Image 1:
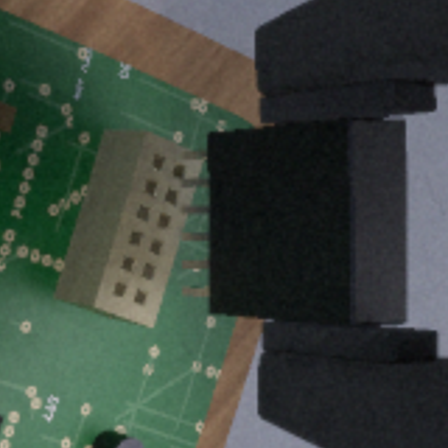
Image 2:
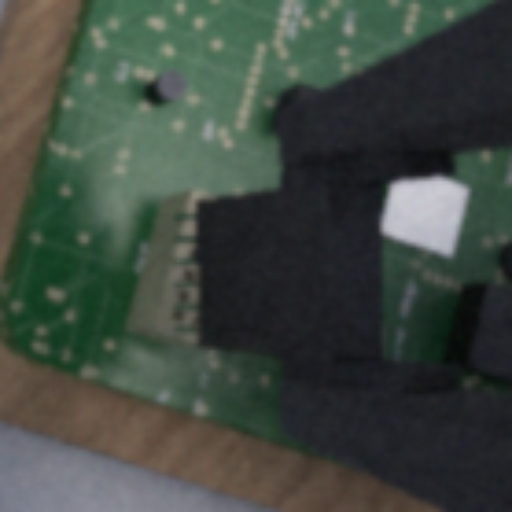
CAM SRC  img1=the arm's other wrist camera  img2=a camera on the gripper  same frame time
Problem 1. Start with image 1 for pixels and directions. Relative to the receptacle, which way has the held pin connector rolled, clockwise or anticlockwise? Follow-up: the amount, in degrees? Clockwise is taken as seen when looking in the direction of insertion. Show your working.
Across its tip, its midline runs from [194, 152] to [196, 294]
Matched to the receptacle, that would run from [213, 156] to [177, 291]
So it's rolled about 19° anticlockwise
Final answer: anticlockwise, 19 deg
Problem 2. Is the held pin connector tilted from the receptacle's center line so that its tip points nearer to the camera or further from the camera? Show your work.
If it were straight, the held pin connector would be seen about 36° from end-on
It's seen about 32° from end-on
Its back end leans 36 - 32 = 4° nearer to the camera, so its tip points further from the camera
Final answer: further
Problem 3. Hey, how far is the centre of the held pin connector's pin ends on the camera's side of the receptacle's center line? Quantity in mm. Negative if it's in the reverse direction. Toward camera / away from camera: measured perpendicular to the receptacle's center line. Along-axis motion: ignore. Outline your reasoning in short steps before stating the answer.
Image 1: tip at [195, 223], receptacle at [150, 230]
Image 2: tip at [186, 273], receptacle at [202, 268]
Let g be the gap along the axis, d the offset away from image 1's camera, and s the offset downward in image 1
s ≈ -1.1 mm
In image 1 it looks 4.3 mm out along the axis: 0.56 g + 0.83 d + 0.01 s = 4.3
In image 2 it looks -1.8 mm out along the axis: 0.47 g - 0.86 d + 0.21 s = -1.8
Solving: g = 2.8 mm, d = 3.3 mm
Final answer: -3.3
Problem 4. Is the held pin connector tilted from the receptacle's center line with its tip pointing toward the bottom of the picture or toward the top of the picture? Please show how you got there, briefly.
Tip at [195, 223]
20 mm back along its center line: [319, 222]
If it were straight, that would be at [329, 238]
The difference has a component of 14.7 px toward the top of the picture
At about 12.04 px/mm, that's 14.7 / 12.04 = 1.2 mm
Its back end leans asin(1.2 / 20) = 3° that way, so its tip points toward the bottom of the picture
Final answer: down
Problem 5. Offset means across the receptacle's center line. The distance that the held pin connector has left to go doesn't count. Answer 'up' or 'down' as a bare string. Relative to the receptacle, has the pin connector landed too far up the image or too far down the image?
up
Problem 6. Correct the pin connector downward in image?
Yes
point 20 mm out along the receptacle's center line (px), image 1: [278, 245]
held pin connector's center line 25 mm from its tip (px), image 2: [330, 272]
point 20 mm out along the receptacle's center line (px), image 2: [301, 253]
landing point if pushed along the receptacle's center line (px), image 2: [175, 274]
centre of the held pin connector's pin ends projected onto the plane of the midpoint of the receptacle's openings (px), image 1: [179, 221]
